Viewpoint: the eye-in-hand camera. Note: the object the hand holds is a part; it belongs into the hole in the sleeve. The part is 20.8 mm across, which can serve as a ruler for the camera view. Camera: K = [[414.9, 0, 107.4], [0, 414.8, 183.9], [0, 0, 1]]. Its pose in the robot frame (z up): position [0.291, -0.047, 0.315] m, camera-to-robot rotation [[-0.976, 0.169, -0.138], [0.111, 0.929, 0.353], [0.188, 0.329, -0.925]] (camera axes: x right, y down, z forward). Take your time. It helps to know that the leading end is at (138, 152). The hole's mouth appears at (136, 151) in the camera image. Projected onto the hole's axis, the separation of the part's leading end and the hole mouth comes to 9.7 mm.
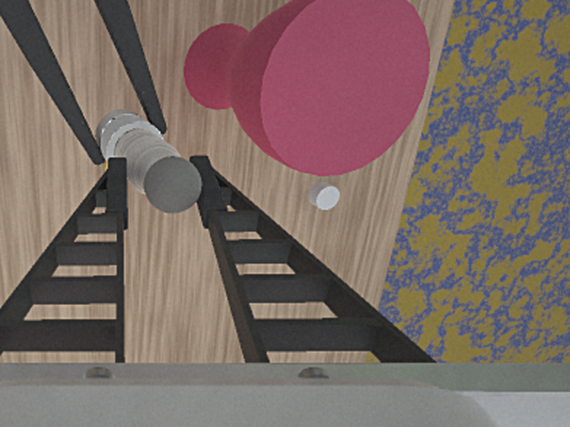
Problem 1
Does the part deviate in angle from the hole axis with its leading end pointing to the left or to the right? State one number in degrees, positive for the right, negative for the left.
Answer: 1
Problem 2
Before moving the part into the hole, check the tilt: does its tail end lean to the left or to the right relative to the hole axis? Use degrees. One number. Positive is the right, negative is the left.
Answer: -1
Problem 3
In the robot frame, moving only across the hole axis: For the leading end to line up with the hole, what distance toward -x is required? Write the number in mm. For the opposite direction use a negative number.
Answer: 1.7
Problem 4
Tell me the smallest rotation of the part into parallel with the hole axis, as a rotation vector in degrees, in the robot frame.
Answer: [-3, -1, 0]
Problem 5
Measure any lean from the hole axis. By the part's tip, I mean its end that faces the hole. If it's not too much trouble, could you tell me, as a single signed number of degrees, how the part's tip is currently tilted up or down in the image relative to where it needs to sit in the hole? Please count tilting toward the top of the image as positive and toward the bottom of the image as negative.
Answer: -3°
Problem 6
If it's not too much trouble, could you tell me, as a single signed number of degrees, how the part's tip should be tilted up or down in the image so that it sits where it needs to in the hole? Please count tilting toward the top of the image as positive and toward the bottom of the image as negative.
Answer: +3°
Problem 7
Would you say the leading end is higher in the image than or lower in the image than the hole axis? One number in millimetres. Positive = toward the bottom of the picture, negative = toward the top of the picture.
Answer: -2.2
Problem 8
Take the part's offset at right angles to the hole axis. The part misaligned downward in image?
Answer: No
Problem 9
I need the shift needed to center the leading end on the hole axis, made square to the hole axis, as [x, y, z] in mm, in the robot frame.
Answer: [-1.7, 2.4, -0.1]
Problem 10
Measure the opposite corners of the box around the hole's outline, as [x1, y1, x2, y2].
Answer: [113, 128, 158, 173]
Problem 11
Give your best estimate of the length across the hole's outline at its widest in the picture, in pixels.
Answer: 47
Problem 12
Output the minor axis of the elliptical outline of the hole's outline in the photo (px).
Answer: 43
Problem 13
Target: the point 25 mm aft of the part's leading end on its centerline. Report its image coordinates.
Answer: (154, 168)
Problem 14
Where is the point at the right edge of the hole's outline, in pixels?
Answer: (158, 150)
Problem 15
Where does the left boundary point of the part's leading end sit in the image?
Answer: (115, 154)
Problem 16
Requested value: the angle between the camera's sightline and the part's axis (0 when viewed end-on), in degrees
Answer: 20
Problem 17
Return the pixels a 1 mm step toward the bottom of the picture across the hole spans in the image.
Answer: 2.1
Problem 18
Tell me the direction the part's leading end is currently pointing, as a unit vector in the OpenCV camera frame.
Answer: [-0.18, -0.30, 0.94]
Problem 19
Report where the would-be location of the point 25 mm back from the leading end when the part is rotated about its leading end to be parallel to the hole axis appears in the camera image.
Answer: (155, 171)
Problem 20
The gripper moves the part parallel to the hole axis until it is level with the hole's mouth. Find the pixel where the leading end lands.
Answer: (132, 146)
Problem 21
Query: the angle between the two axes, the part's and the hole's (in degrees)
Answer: 3
